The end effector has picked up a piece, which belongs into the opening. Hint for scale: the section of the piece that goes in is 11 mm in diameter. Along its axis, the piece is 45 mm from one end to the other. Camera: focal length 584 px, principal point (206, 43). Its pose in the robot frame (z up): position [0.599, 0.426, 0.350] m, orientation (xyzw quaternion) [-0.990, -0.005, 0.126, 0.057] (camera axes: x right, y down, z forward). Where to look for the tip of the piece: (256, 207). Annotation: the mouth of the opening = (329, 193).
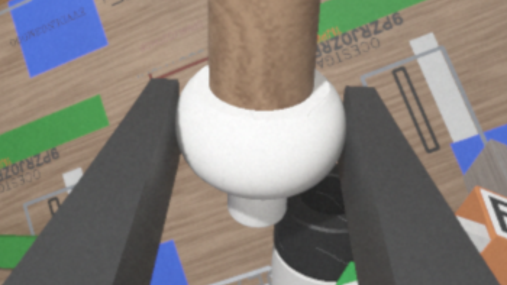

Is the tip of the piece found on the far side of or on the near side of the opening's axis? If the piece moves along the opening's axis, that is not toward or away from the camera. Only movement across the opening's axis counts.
near side
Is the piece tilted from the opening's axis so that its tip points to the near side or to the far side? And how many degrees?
0 degrees
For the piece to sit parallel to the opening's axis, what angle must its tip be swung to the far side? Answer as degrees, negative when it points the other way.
0
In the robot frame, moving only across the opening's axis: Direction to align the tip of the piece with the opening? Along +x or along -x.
+x
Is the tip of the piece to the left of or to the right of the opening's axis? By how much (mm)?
left, 13.5 mm
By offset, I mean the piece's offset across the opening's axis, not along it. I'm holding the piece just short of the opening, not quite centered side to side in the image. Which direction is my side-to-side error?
Leftward.
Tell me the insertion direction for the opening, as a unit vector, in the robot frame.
[-0.10, -0.85, -0.51]
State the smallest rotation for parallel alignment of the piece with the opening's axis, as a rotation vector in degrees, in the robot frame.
[0, 0, 0]
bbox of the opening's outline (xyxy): [298, 174, 360, 213]
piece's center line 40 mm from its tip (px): (263, 10)
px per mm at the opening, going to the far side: 3.3
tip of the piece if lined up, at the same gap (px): (329, 192)
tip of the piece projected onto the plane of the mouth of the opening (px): (256, 208)
